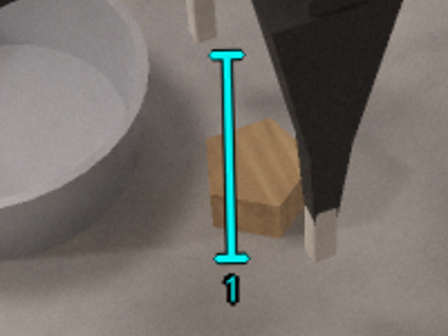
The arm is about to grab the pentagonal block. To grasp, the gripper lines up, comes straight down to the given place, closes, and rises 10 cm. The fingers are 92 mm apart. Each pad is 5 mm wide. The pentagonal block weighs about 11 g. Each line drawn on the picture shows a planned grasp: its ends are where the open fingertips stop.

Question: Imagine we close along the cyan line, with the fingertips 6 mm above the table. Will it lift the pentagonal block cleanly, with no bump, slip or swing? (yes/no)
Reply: yes
